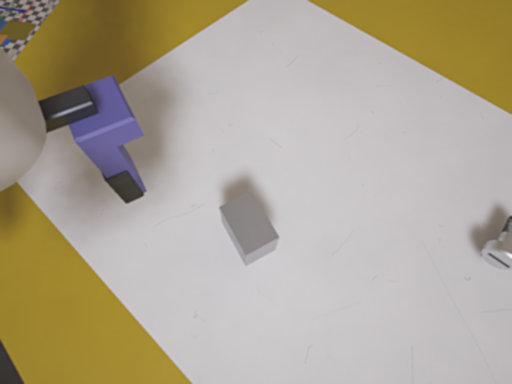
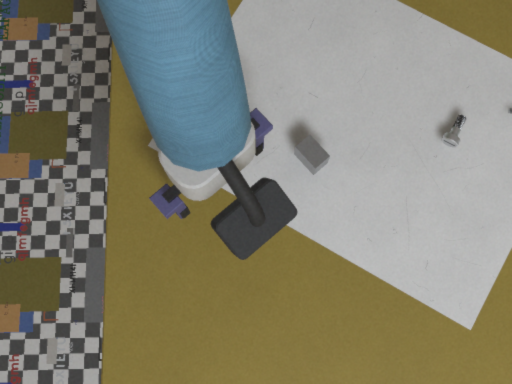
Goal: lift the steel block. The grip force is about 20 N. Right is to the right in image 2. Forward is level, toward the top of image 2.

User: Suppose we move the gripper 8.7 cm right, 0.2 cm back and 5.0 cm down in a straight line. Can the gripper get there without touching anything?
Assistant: No
